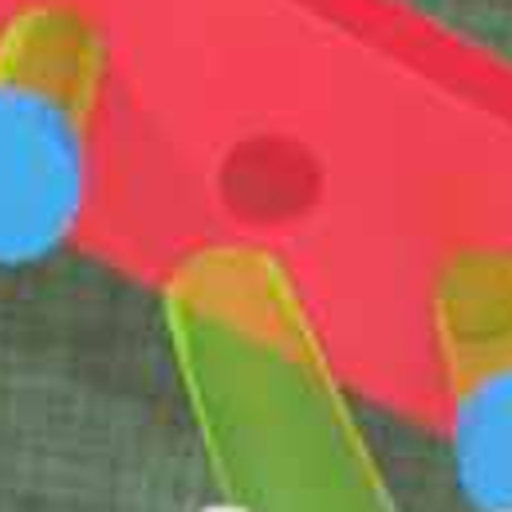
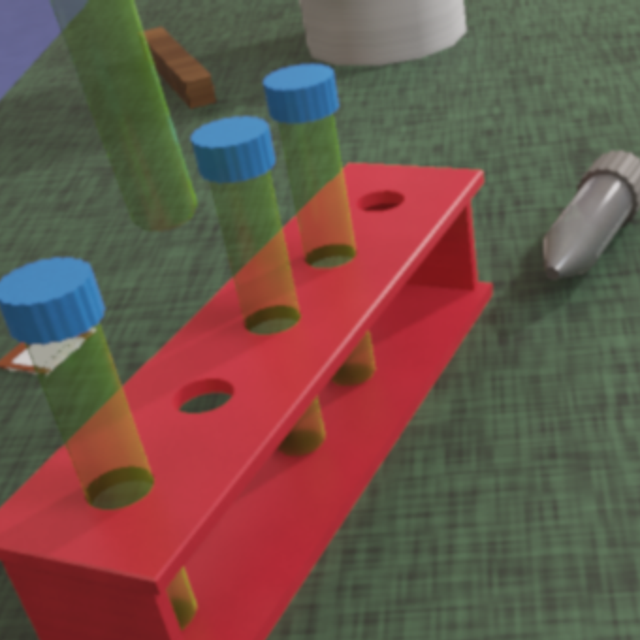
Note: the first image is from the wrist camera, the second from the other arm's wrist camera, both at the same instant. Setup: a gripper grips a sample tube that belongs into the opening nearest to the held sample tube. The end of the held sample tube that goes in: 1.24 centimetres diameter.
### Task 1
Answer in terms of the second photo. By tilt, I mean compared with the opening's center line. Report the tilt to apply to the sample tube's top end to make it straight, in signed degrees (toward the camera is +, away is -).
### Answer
-10°
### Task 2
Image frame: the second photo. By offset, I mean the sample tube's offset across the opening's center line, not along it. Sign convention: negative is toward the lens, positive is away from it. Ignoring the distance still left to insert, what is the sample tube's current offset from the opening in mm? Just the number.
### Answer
4.5
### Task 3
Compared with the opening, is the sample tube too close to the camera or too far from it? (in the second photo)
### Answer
Too far
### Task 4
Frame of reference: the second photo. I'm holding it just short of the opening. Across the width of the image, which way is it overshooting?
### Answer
To the right.
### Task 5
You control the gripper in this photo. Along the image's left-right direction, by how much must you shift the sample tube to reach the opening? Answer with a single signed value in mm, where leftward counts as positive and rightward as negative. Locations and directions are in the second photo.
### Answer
+2.6 mm
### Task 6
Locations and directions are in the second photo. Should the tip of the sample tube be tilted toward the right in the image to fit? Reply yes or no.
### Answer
no
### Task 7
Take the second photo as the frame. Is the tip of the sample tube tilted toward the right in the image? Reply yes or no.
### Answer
yes
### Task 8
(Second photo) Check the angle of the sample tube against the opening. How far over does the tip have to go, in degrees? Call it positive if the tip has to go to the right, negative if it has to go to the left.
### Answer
-3°
